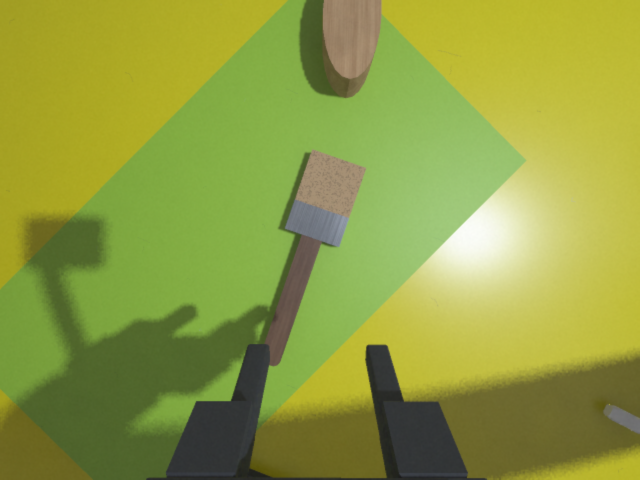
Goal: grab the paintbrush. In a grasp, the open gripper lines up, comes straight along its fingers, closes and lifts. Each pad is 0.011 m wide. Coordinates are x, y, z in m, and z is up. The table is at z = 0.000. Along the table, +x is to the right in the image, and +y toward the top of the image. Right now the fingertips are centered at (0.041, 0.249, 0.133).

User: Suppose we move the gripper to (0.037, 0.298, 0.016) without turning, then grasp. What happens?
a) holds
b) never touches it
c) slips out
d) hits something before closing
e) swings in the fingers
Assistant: b
